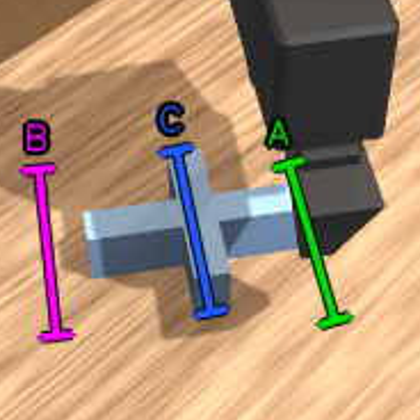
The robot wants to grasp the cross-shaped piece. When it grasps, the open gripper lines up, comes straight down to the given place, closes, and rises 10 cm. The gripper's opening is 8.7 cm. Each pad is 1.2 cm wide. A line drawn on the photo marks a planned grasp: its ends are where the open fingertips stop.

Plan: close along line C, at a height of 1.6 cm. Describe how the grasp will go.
It's held firmly, and lifts cleanly.
